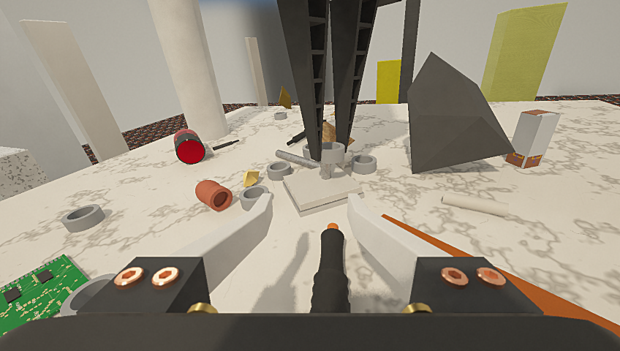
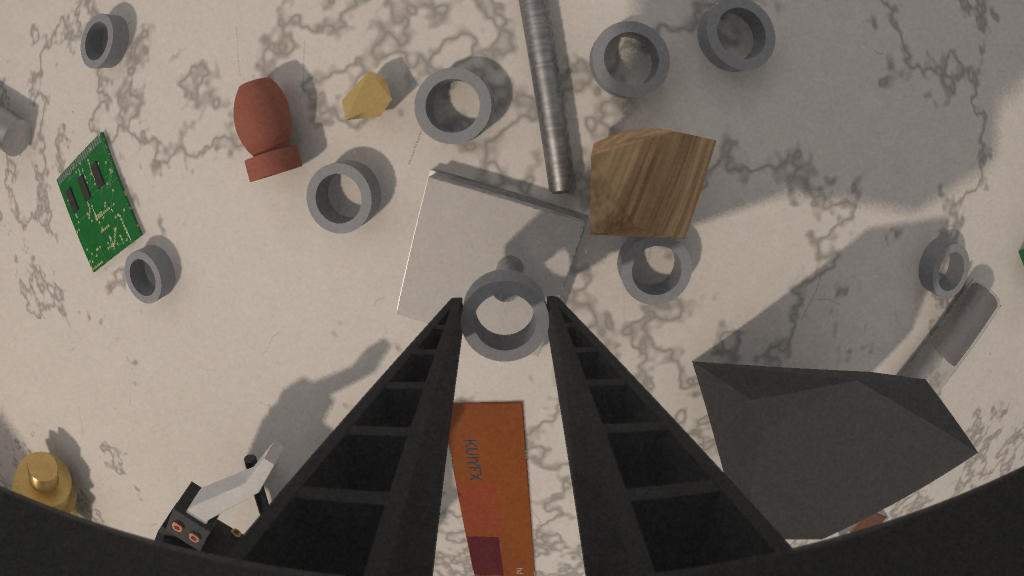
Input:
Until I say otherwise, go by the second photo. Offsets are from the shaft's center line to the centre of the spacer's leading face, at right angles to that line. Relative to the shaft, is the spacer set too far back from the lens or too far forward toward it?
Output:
Too far back from the lens, 6.1 mm.

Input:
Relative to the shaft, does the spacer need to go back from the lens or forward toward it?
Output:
Forward toward the lens, 6.1 mm.

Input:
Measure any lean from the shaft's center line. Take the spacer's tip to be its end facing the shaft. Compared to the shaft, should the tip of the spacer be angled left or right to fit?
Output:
Right.

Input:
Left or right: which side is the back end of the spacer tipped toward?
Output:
Right
